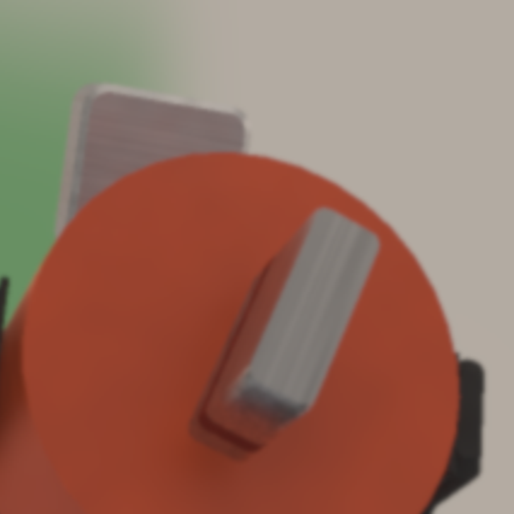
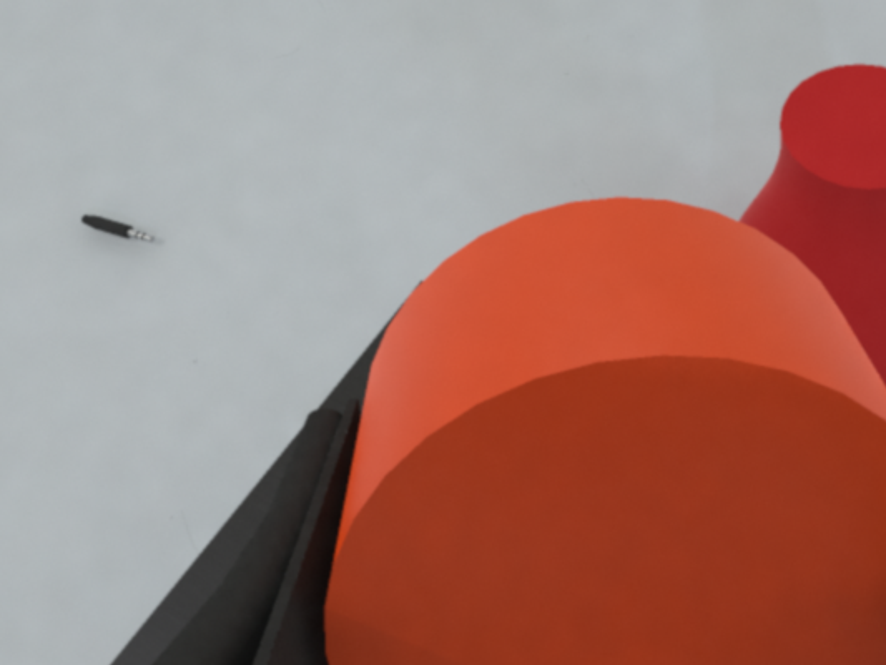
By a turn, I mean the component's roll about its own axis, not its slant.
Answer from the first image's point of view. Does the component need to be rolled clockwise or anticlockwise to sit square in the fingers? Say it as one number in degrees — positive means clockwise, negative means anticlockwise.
-18

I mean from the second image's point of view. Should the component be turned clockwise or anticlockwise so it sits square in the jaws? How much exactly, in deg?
Clockwise, 18°

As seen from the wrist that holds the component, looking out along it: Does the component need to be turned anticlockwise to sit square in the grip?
No

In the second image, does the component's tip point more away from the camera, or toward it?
Away
